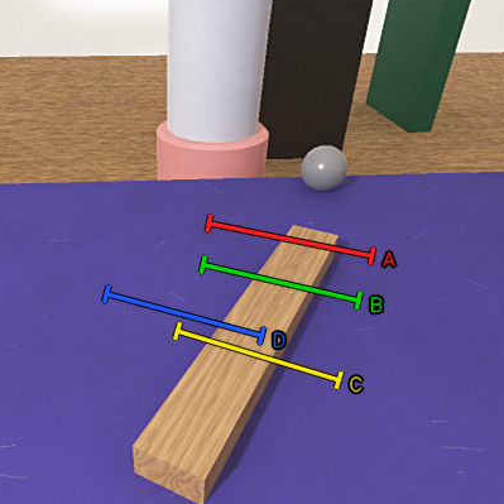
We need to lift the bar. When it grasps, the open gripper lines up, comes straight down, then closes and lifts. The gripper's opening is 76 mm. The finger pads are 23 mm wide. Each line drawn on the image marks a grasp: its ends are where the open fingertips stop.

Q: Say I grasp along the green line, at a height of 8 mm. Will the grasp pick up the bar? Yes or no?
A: Yes
